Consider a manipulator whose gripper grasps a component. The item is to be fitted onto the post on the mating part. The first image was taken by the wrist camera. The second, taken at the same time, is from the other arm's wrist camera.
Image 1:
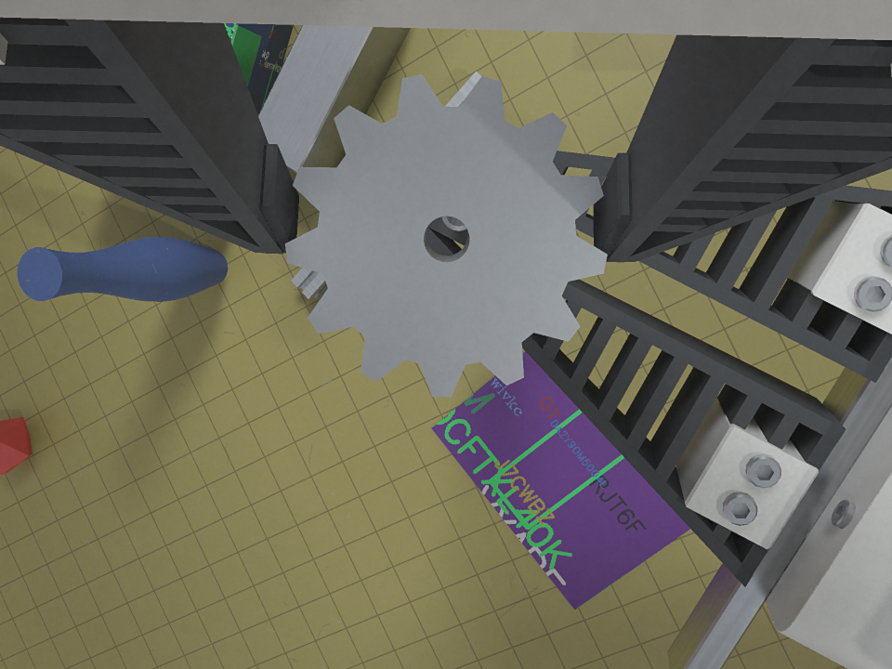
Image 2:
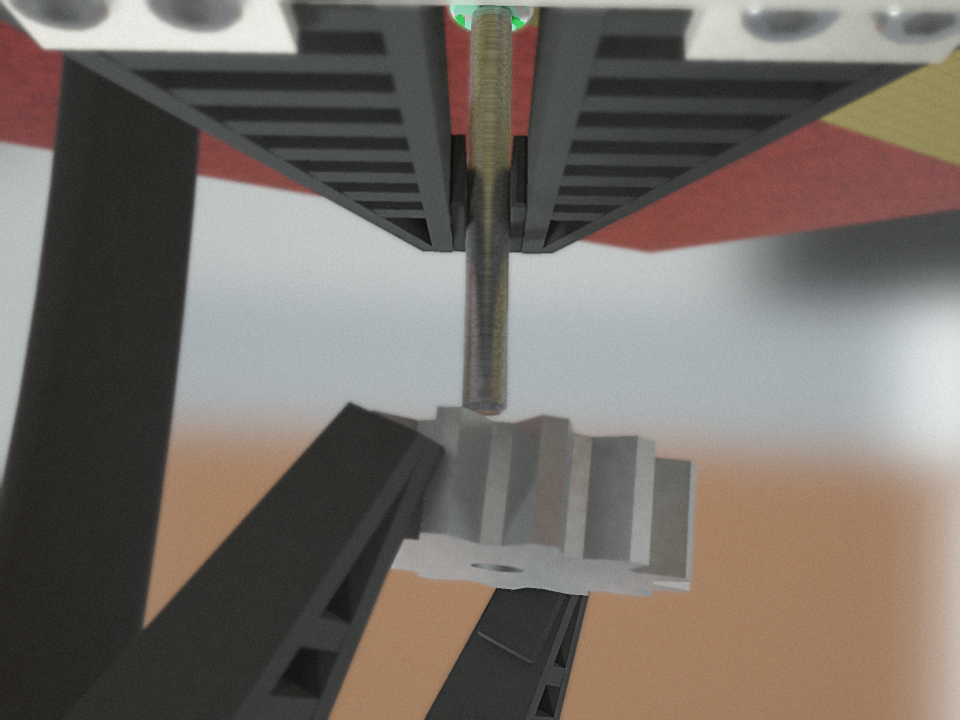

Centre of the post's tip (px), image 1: [458, 213]
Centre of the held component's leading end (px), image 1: [446, 234]
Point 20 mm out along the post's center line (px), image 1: [445, 225]
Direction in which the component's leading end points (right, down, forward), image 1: [0.00, -0.16, 0.99]
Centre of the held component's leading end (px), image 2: [508, 461]
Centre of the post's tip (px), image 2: [484, 413]
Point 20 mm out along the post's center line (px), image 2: [481, 580]
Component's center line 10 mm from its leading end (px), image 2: [500, 544]
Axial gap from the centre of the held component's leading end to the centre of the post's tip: 5.9 mm
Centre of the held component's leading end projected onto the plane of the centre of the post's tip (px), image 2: [509, 413]
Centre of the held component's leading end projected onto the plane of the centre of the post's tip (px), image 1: [450, 230]
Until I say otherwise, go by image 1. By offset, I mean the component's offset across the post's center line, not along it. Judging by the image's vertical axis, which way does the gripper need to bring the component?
Up
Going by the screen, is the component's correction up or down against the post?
The correction is up on the screen.
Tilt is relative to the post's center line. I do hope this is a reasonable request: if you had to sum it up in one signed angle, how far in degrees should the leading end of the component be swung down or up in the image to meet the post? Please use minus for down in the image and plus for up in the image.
+3.3°
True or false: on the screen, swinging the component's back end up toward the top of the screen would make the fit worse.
True
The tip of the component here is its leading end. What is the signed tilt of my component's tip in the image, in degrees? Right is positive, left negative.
-5.8°
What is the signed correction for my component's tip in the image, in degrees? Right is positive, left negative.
5.8°
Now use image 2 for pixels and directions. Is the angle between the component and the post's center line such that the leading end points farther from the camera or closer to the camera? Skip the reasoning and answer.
Farther
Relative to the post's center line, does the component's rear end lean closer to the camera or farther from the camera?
Closer
